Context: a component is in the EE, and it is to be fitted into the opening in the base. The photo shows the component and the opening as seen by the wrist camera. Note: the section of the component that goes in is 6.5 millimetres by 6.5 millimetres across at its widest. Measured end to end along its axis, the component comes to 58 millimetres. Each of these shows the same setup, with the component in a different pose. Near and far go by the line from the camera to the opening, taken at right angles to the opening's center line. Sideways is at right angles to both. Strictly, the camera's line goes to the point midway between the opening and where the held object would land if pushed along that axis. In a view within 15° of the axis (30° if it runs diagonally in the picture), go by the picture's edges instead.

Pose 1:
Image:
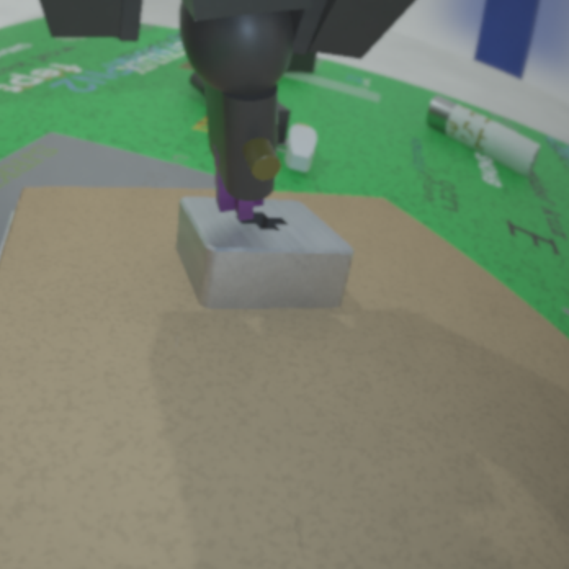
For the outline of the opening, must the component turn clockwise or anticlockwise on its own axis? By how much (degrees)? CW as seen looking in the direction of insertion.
0.0 deg
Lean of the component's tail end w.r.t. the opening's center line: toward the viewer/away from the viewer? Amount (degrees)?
toward, 26.1 deg
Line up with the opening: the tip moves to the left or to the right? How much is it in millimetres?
right, 3.4 mm
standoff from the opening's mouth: 2.3 mm

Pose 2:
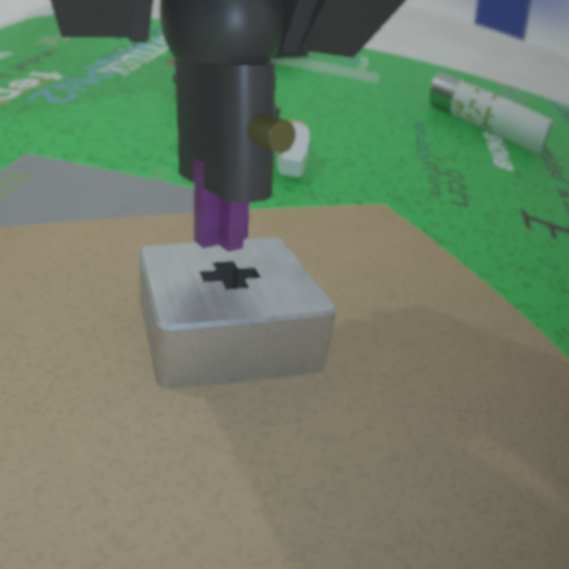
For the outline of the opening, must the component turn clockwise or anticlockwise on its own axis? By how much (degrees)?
clockwise, 17.3 deg
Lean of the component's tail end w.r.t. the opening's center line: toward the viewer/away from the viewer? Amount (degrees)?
0.0 deg
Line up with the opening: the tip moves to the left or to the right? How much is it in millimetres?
right, 1.3 mm
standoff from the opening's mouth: 4.3 mm

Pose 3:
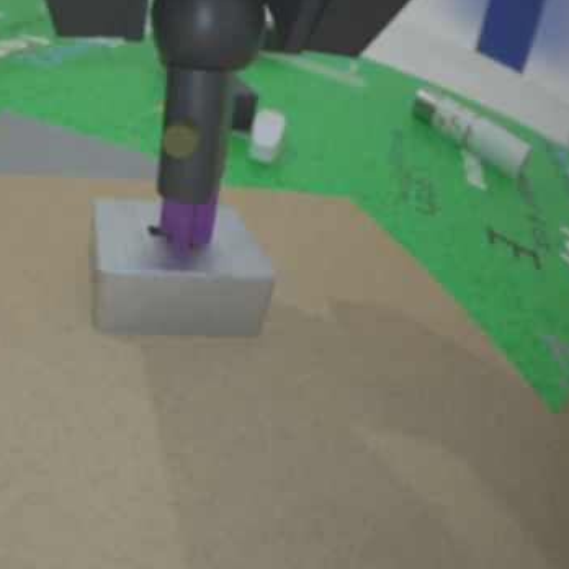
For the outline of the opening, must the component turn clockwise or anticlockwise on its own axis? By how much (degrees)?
anticlockwise, 23.0 deg
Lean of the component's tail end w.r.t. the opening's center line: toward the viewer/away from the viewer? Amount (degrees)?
toward, 2.4 deg
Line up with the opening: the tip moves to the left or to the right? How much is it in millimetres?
left, 1.1 mm
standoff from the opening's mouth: 0.3 mm

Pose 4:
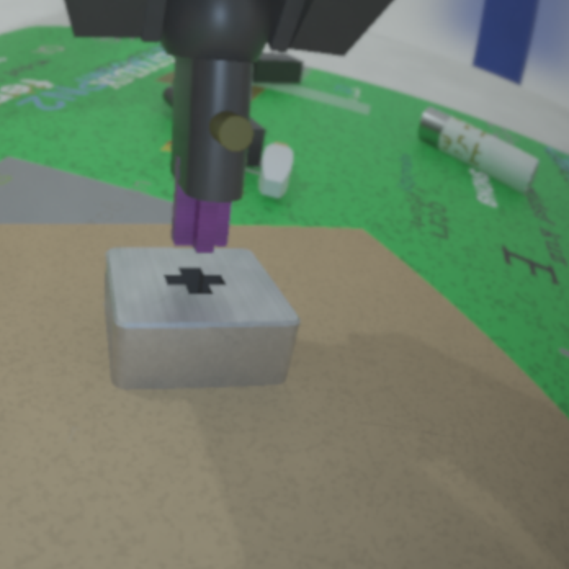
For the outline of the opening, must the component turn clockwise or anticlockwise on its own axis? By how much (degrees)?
0.0 deg
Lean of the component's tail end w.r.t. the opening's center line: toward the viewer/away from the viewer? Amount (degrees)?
0.0 deg
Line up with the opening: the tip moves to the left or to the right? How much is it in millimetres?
0.0 mm
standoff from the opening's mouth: 4.8 mm

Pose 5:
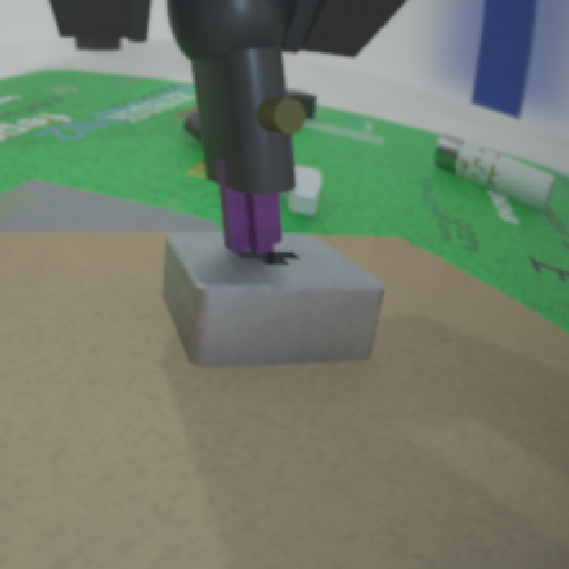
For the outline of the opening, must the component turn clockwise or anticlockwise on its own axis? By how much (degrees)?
clockwise, 7.4 deg
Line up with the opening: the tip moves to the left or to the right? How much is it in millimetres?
right, 1.7 mm
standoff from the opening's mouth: 0.9 mm

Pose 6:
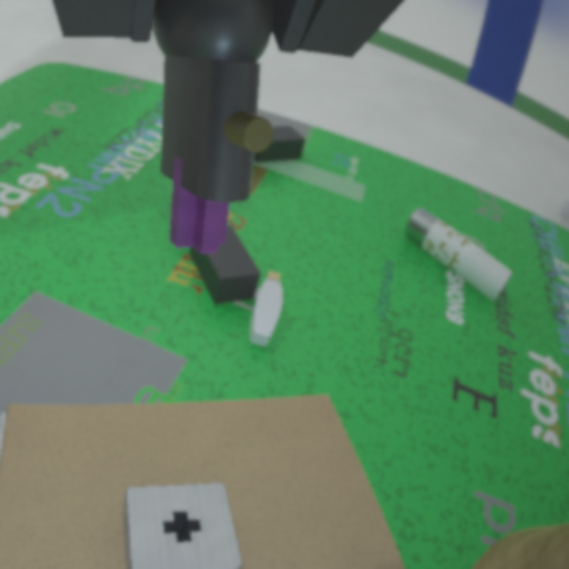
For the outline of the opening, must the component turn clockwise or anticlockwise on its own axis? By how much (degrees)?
clockwise, 13.5 deg
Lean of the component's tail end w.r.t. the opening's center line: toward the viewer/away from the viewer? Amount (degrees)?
away, 5.1 deg
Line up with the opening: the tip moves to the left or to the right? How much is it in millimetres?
right, 5.5 mm
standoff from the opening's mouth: 60.5 mm

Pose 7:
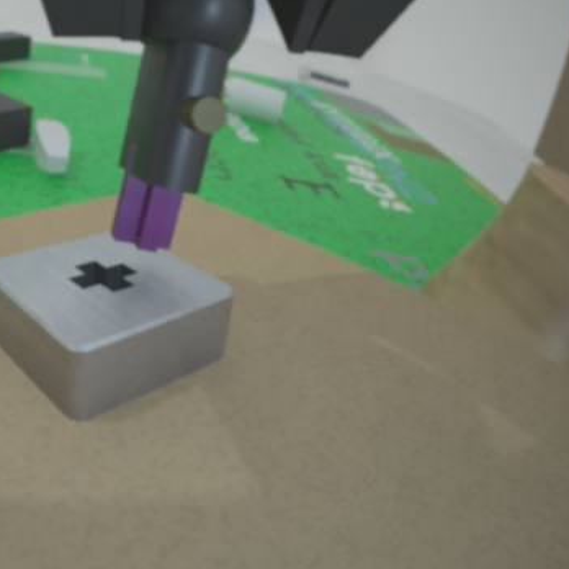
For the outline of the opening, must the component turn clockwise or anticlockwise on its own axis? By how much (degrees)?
anticlockwise, 25.9 deg
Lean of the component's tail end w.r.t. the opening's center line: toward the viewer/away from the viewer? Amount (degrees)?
away, 8.4 deg
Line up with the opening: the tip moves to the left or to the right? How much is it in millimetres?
left, 3.8 mm
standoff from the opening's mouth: 2.9 mm

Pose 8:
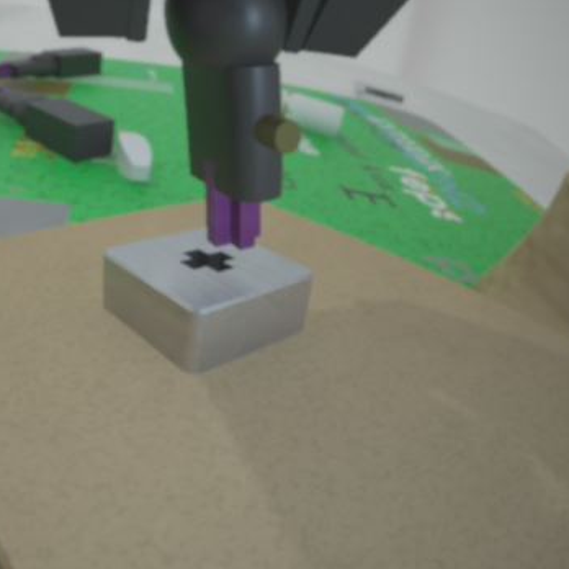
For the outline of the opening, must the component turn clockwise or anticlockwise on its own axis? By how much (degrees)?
anticlockwise, 12.6 deg
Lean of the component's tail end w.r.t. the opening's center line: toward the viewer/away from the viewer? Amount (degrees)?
toward, 5.1 deg
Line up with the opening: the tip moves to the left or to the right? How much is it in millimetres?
left, 3.1 mm
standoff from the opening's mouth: 4.4 mm
